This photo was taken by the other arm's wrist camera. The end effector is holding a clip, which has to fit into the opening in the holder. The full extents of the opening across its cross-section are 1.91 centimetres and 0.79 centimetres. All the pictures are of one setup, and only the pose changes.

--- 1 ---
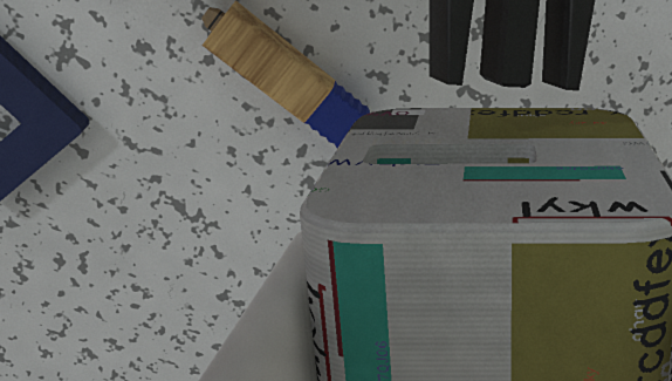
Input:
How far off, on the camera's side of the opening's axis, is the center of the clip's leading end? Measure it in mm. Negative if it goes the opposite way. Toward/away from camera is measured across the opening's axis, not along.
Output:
-7.8

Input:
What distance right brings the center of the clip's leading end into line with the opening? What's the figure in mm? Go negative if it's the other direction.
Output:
-6.2

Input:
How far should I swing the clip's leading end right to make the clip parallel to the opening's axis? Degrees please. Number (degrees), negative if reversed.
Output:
5

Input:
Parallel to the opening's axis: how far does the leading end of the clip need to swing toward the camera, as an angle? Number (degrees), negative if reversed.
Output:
-5
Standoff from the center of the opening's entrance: 6.2 mm

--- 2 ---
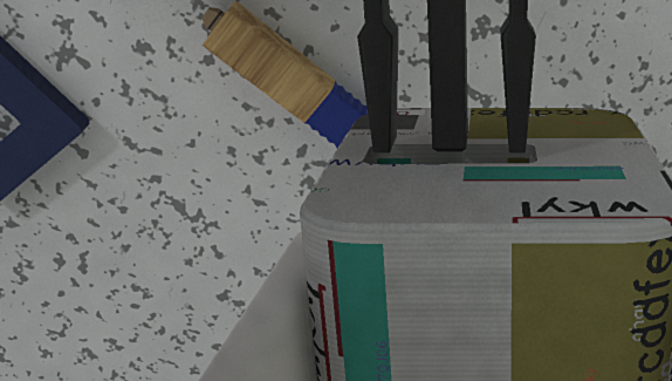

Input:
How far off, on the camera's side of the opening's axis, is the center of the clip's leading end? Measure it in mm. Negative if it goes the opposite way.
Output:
0.0

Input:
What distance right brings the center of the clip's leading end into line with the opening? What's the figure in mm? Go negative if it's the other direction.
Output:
0.0

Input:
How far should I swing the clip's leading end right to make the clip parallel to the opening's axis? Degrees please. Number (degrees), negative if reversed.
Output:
0

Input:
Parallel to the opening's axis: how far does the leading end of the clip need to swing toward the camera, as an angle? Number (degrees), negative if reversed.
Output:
0
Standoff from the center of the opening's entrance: 1.1 mm

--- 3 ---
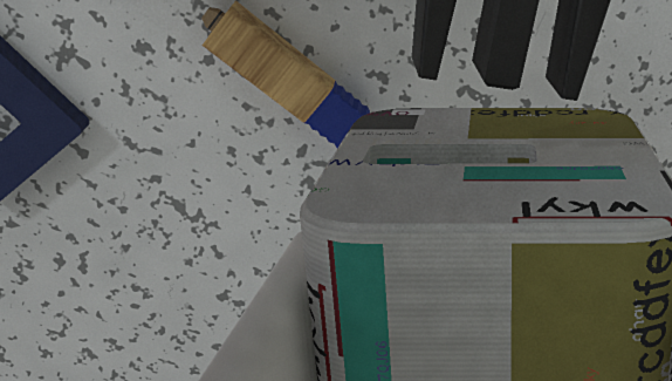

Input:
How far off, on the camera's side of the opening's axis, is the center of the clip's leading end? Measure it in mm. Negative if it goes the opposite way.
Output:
4.5

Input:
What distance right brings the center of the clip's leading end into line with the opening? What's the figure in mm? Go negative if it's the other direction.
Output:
-4.7

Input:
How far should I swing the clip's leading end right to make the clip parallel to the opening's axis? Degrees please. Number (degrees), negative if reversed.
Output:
12

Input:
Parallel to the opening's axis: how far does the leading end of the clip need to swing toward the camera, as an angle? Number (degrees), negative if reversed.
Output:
5
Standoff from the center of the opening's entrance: 9.2 mm

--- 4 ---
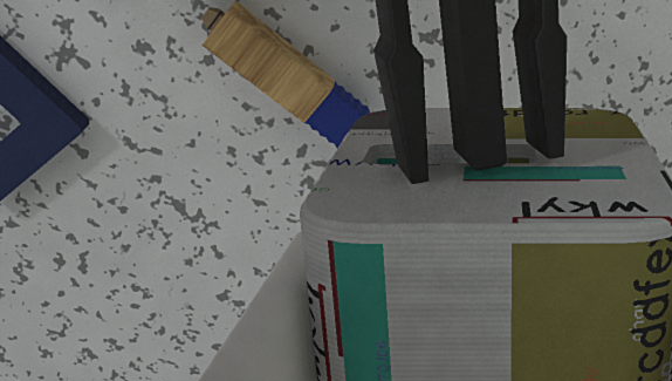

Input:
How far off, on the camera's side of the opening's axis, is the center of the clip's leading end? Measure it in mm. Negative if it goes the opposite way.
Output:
5.7

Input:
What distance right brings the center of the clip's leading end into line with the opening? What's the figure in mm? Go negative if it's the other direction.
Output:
-3.1

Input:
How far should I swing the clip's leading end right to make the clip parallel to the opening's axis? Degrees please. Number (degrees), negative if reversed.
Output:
-4

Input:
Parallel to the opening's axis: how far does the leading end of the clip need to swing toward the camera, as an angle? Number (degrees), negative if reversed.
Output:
2
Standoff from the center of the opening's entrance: 0.9 mm

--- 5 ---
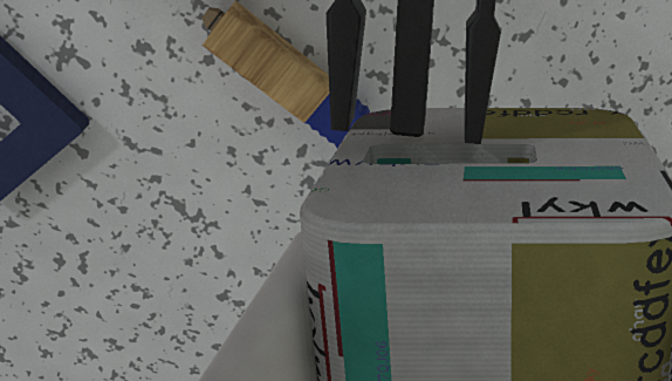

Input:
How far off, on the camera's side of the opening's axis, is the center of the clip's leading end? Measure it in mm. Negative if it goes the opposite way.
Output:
-2.8

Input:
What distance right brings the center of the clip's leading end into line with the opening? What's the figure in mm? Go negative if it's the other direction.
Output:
4.8

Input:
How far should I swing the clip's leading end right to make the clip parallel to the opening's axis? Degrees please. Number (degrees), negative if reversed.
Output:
6
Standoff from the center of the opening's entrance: 2.2 mm

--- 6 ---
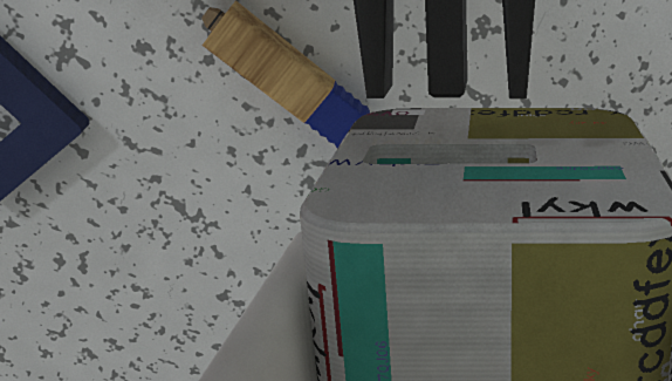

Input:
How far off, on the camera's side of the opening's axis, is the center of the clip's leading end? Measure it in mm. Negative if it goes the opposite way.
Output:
1.9

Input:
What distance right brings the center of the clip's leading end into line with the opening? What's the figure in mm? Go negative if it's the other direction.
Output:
0.1

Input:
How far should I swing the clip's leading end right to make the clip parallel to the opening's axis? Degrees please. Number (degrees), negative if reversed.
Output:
0

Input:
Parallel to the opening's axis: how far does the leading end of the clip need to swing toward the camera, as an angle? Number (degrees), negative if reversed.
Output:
0
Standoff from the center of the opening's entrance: 7.3 mm

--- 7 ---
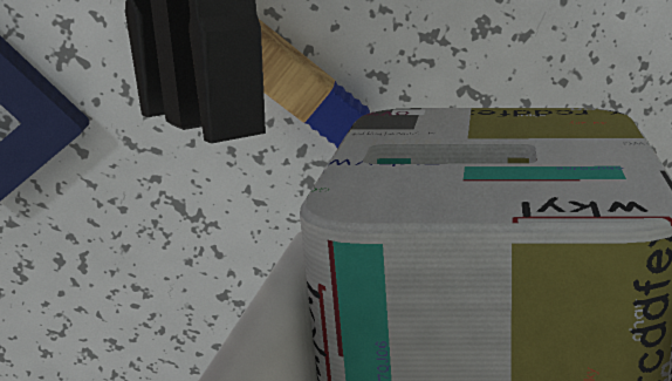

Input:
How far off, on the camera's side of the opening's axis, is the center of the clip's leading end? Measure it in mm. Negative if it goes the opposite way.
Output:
-13.9

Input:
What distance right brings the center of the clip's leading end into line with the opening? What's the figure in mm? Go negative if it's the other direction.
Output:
28.0

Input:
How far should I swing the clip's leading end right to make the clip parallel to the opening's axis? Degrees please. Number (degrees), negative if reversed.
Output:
3

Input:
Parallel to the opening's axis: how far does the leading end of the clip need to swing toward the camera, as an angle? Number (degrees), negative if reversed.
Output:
1
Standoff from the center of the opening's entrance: 1.5 mm

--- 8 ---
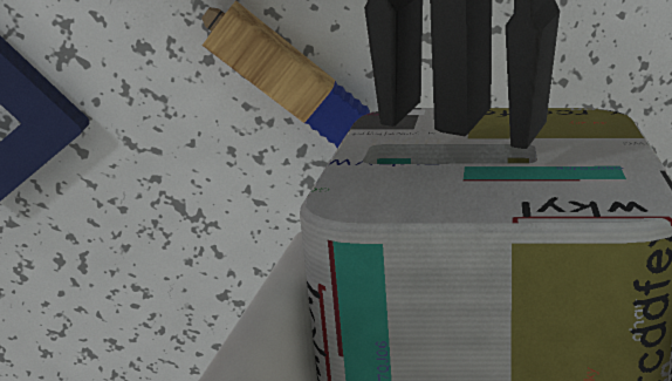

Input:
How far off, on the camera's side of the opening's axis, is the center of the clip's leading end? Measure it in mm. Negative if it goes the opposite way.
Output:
3.0

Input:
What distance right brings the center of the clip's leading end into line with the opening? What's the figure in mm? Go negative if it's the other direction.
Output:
-1.4

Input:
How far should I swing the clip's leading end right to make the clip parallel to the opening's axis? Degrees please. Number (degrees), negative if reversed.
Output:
0

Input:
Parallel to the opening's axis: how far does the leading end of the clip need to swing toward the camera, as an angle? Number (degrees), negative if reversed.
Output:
11
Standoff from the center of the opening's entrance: 4.2 mm
